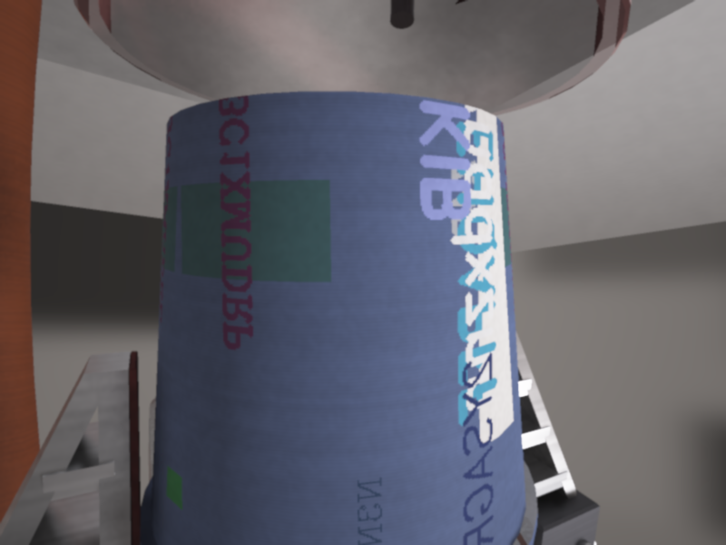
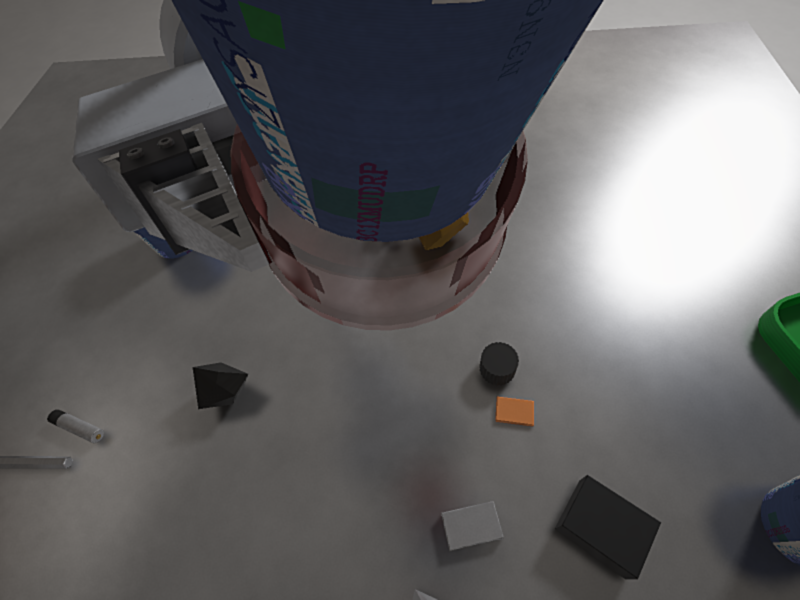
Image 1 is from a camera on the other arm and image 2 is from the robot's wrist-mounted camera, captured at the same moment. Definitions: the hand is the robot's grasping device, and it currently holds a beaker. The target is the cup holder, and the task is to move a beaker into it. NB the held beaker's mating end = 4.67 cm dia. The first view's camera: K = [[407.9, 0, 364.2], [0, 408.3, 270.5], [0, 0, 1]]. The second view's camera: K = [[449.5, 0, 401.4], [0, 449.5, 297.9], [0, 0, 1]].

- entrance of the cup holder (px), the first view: (354, 70)
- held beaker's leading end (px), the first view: (339, 138)
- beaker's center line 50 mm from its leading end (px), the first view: (343, 450)
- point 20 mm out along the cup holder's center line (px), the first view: (349, 217)
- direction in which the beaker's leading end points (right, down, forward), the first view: [0.00, -0.99, -0.13]
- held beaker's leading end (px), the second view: (379, 134)
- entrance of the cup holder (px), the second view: (380, 143)
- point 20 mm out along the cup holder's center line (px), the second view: (376, 65)
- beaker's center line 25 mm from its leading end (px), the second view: (384, 12)
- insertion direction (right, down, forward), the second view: [-0.02, 0.36, 0.93]
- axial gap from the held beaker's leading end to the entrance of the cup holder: 8.2 mm
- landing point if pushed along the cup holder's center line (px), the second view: (381, 161)
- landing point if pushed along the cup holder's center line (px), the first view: (341, 81)

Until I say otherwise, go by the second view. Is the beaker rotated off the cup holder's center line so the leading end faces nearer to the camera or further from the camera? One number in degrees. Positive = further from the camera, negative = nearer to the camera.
0

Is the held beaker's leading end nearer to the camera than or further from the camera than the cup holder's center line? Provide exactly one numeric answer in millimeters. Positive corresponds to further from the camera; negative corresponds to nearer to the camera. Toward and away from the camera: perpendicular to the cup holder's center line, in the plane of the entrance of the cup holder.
-4.8

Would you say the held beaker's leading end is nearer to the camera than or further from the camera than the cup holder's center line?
nearer

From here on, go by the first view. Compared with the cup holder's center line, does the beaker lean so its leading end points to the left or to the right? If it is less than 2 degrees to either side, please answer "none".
left

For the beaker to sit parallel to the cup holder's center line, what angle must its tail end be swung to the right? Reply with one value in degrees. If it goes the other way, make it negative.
-3
